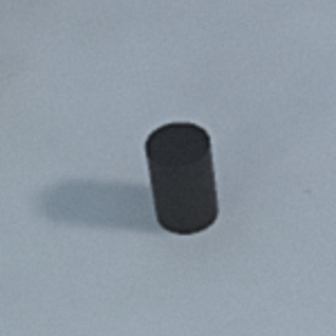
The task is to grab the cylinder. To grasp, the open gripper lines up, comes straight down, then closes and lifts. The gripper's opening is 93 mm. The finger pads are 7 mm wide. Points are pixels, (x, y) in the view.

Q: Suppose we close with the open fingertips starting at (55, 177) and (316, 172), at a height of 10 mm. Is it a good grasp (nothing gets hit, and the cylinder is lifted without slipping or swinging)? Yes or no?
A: Yes
